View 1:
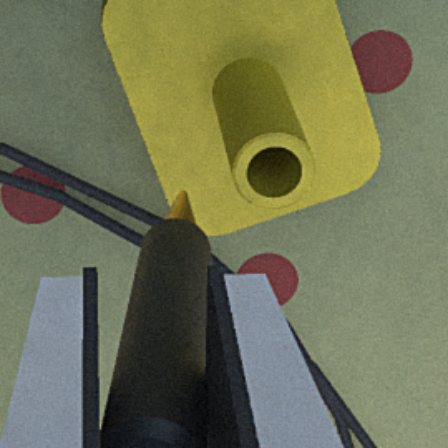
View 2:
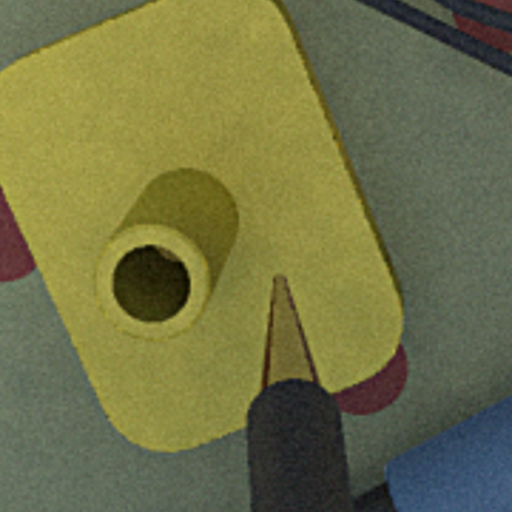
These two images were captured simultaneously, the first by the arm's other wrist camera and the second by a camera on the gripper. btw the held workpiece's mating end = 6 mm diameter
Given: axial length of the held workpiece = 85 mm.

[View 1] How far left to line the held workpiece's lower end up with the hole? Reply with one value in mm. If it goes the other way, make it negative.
-12.4
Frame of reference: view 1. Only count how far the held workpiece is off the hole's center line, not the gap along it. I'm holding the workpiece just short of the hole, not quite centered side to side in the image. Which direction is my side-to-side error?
Leftward.
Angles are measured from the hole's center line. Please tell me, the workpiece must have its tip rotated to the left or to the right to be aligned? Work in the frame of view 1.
To the left.
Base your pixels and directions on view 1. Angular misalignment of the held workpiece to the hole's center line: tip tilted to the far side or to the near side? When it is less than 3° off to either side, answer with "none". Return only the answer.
Far side
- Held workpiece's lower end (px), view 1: [182, 194]
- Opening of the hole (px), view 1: [274, 172]
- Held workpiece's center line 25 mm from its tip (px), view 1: [176, 244]
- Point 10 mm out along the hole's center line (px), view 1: [284, 204]
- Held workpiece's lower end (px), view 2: [280, 279]
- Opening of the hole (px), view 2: [151, 284]
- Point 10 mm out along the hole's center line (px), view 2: [137, 308]
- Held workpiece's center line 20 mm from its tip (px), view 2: [289, 376]
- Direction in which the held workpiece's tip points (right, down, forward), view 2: [-0.05, -0.53, 0.85]
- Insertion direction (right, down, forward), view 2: [0.06, -0.35, 0.94]
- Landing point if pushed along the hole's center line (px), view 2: [283, 269]
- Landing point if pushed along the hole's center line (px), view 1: [180, 180]
